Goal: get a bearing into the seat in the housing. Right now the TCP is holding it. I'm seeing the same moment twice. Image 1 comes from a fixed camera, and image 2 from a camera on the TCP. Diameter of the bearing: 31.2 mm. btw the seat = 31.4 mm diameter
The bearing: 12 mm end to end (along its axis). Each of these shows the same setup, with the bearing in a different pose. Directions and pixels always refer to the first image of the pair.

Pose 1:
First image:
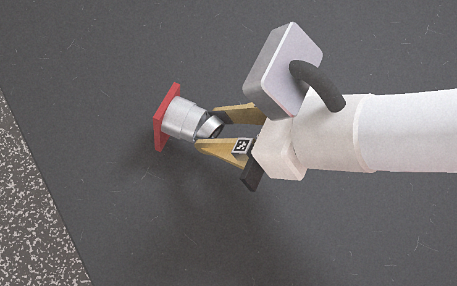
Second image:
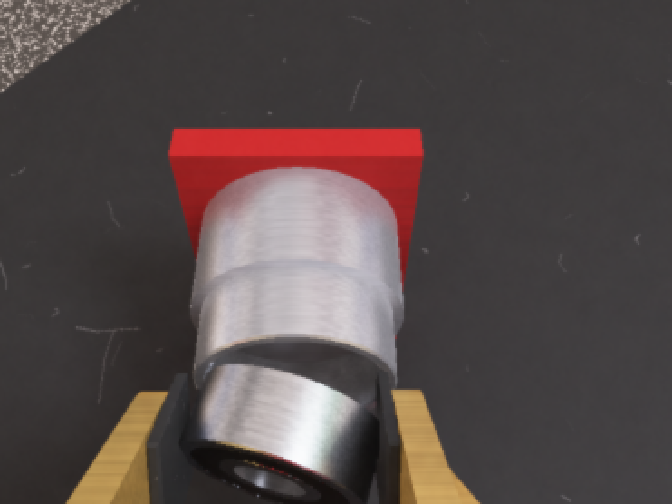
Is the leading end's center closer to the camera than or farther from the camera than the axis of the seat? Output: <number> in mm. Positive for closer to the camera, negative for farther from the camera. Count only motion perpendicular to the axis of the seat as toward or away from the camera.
+3.3

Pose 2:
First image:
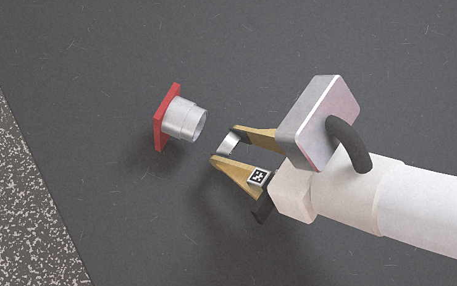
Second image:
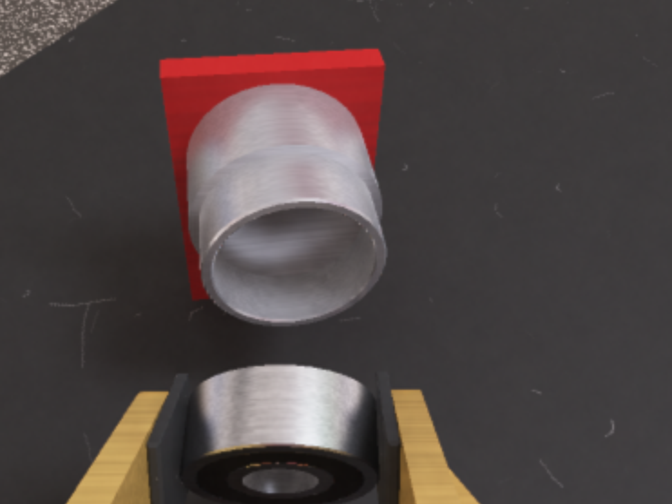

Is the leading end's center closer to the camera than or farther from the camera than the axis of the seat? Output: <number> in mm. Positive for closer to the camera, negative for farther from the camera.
-0.9

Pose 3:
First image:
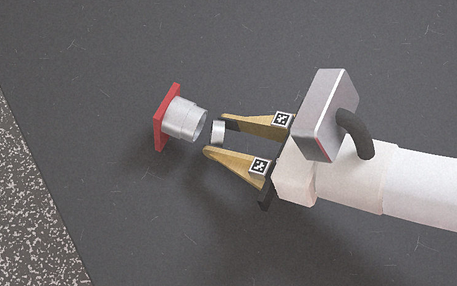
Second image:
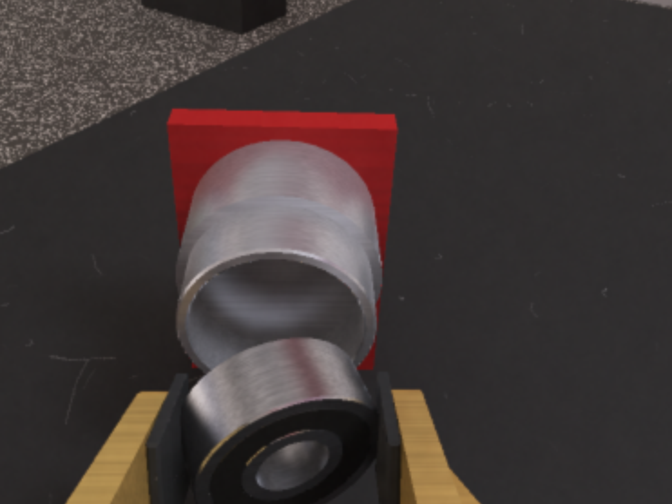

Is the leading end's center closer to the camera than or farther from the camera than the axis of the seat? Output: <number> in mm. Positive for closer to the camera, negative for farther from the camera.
-4.5

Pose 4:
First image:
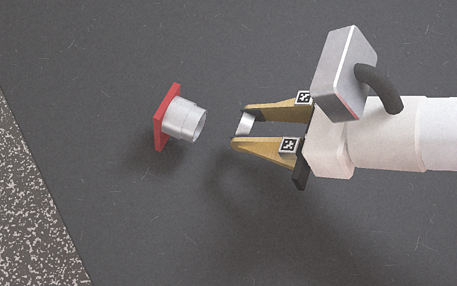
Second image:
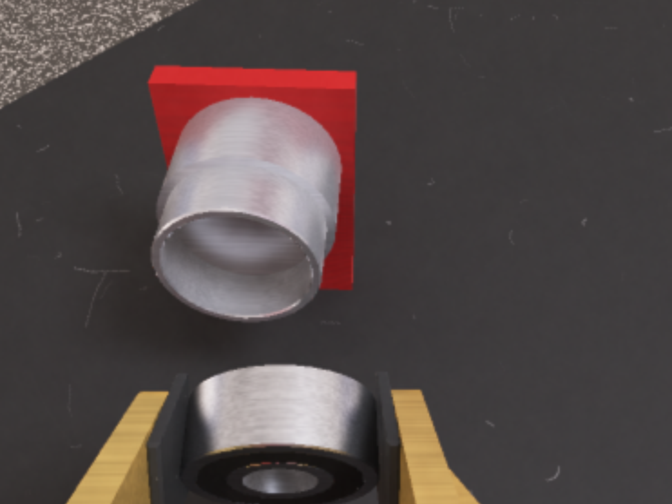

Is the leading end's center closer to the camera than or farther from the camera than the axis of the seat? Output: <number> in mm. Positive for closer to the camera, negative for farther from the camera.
-1.6

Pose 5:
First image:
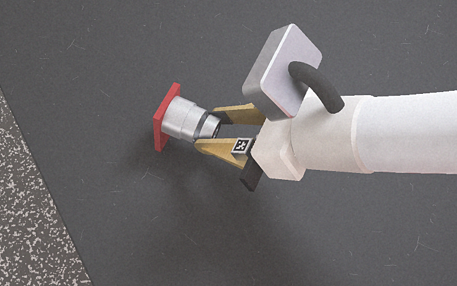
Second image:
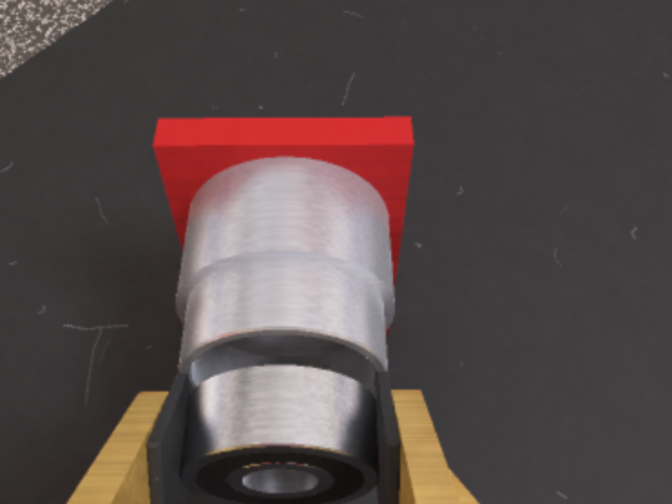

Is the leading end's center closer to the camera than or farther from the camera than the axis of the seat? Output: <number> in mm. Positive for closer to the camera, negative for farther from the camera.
0.0
